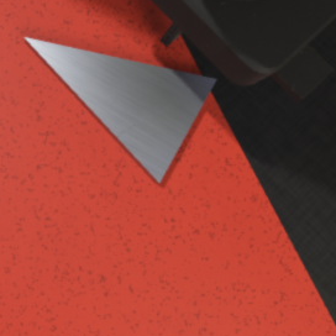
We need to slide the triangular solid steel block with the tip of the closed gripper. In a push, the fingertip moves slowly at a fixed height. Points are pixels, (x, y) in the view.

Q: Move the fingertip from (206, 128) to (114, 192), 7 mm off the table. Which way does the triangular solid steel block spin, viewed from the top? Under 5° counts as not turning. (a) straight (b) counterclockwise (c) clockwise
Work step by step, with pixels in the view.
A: In the view, it goes mostly left.
The center of mass is at (130, 100).
The push's line passes below the center of mass.
Pushing left, below the center of mass, turns it clockwise.
Answer: c
